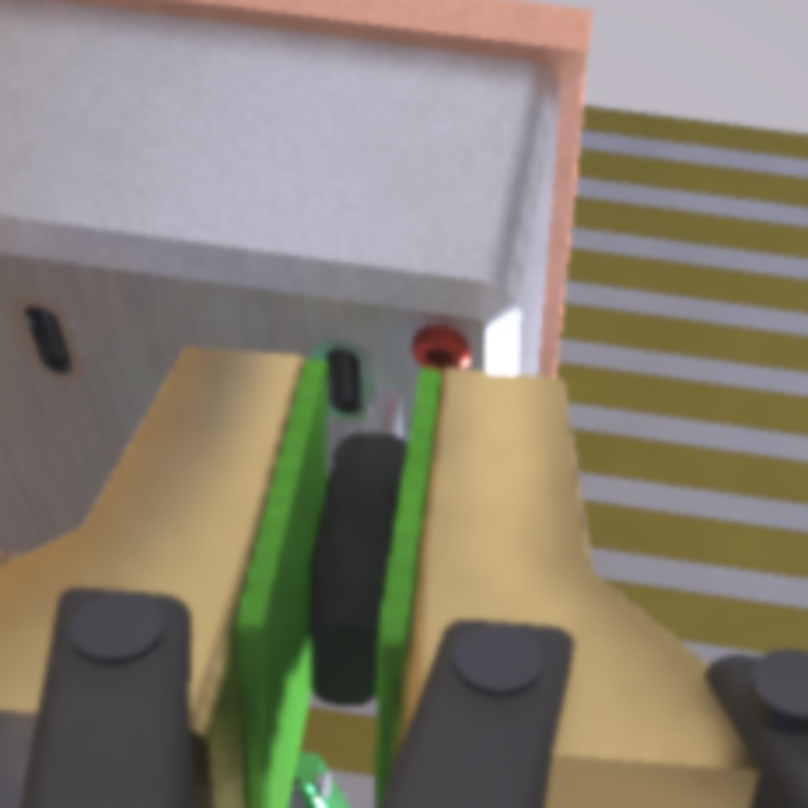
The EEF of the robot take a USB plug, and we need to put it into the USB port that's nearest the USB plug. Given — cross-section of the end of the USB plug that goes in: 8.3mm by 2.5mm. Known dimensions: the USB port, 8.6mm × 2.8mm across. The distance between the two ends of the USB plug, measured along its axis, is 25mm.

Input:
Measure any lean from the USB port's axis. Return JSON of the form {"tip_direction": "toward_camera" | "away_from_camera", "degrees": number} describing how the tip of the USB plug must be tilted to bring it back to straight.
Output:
{"tip_direction": "toward_camera", "degrees": 17}

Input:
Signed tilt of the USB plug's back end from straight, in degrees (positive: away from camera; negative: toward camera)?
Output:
-17°

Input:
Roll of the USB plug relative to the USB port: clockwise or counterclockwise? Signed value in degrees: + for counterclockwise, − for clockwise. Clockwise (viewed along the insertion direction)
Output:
0

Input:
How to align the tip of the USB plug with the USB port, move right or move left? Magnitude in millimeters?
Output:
left, 4.0 mm

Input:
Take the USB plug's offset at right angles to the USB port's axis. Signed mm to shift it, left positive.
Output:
4.0 mm

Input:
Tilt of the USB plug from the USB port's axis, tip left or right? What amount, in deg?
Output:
left, 2°

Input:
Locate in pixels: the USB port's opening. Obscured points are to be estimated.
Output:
[344, 382]

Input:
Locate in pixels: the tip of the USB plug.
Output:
[385, 427]

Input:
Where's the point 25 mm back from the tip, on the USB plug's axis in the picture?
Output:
[344, 663]

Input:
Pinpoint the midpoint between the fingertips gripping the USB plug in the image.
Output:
[370, 493]

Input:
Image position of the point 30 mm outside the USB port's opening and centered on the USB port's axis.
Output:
[251, 727]

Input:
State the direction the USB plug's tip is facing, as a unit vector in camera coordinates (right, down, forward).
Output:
[0.04, -0.61, 0.79]

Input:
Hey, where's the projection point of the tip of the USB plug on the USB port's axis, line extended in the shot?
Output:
[334, 420]

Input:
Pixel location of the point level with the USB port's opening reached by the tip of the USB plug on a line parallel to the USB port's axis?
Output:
[395, 389]
